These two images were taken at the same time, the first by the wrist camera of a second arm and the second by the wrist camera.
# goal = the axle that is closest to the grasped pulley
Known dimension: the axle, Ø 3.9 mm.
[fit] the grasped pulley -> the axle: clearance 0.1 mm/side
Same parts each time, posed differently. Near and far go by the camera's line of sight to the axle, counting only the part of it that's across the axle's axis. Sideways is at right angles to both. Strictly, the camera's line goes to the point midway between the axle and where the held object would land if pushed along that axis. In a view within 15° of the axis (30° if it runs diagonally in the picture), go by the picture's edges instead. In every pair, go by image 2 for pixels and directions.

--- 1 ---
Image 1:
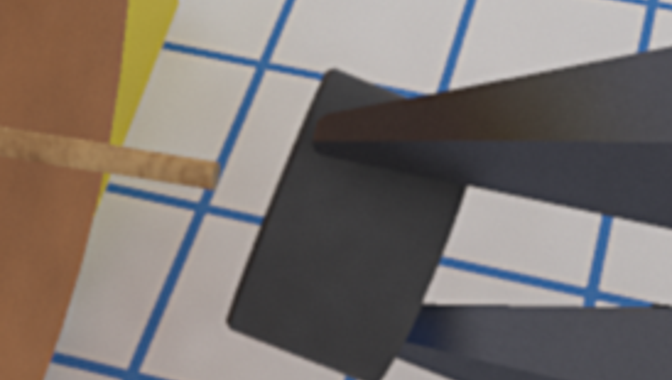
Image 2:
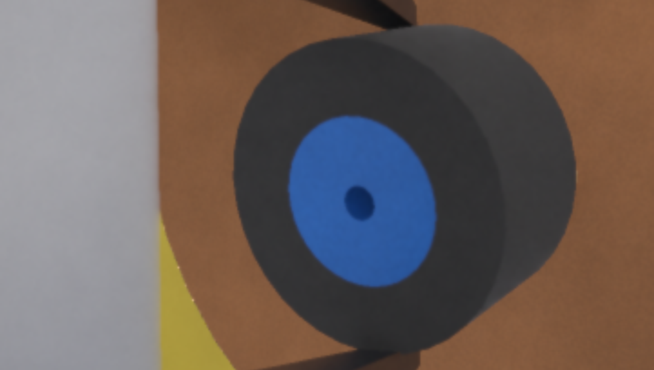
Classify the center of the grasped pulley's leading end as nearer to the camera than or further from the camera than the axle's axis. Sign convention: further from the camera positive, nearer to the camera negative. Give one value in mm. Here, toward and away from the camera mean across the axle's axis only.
0.6
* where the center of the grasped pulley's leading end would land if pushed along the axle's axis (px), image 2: (473, 169)

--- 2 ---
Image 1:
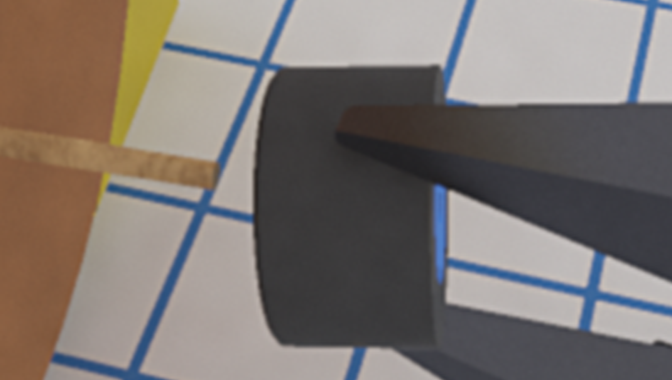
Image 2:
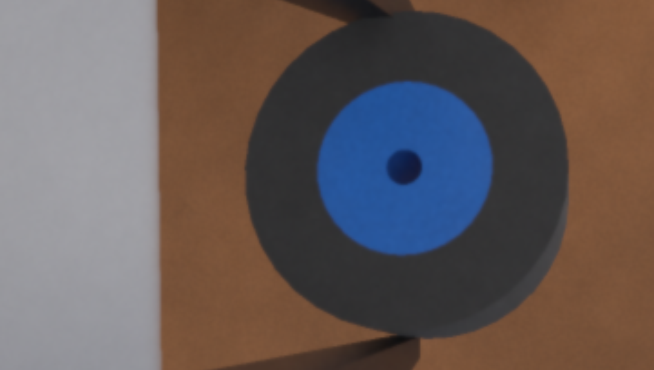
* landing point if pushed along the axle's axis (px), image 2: (449, 208)

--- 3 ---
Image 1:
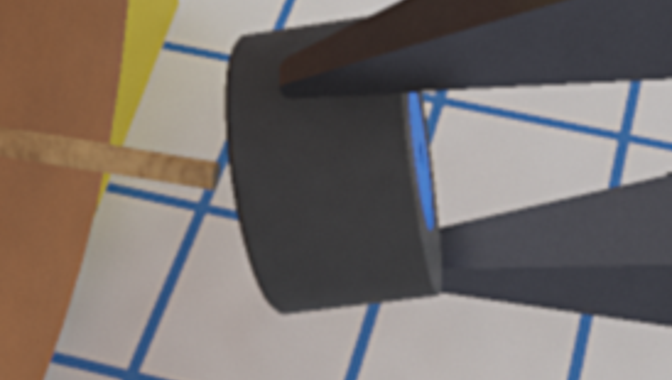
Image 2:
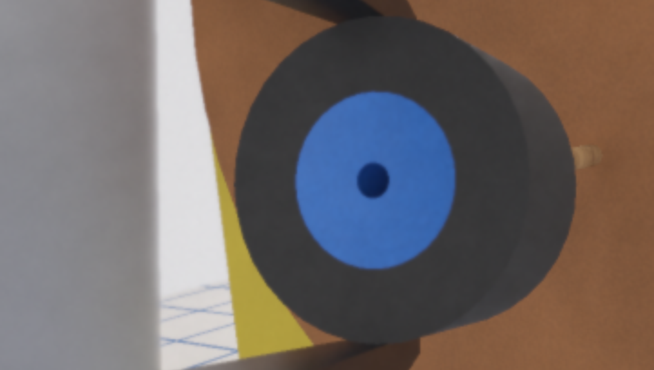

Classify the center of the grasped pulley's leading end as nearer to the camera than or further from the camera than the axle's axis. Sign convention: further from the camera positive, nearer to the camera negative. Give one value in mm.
-1.2
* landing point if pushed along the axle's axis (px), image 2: (468, 183)
